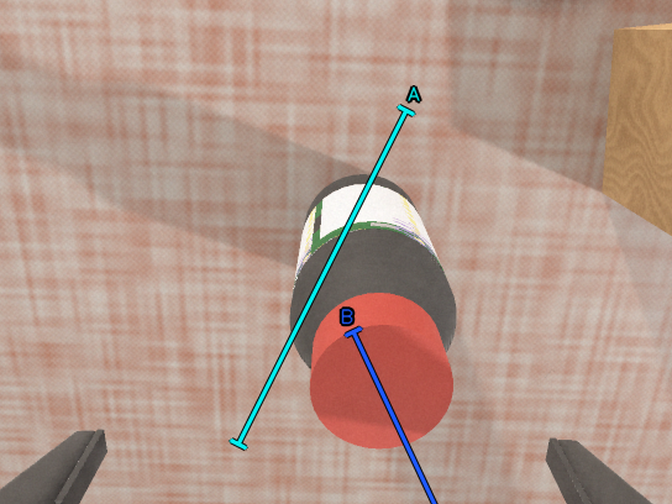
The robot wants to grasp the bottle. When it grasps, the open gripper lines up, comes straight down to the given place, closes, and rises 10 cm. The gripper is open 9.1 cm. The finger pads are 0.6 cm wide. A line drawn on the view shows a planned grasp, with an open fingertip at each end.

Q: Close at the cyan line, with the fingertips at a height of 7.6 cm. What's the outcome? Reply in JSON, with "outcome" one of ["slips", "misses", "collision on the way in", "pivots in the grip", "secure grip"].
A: {"outcome": "slips"}
